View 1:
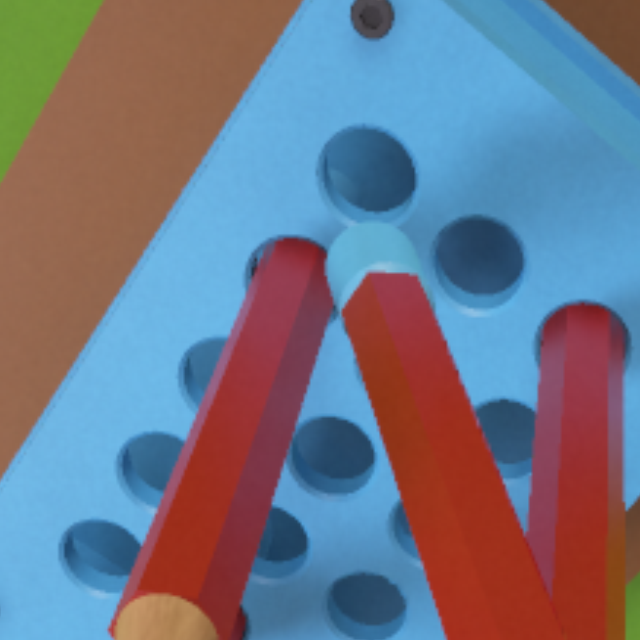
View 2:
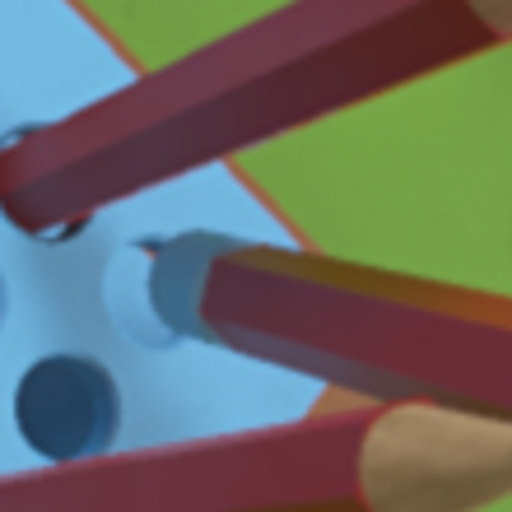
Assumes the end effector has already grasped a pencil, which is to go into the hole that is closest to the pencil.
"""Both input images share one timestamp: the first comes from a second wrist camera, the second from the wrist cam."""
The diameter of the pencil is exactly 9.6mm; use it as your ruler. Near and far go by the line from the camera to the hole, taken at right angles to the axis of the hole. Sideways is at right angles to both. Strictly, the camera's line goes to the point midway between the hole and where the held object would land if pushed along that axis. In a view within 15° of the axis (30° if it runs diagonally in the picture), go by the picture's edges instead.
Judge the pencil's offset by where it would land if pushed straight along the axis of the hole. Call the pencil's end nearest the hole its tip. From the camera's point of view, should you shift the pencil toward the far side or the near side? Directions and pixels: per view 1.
The near side
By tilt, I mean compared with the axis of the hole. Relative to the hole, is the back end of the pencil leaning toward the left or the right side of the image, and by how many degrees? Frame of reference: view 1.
Toward the right side, 14.8 degrees
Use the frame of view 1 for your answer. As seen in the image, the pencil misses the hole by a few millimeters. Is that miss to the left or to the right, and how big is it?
To the right, 2.7 mm
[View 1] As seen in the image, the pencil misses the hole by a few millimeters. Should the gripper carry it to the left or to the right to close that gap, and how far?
To the left, 2.7 mm
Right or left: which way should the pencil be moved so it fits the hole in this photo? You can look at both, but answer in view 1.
left
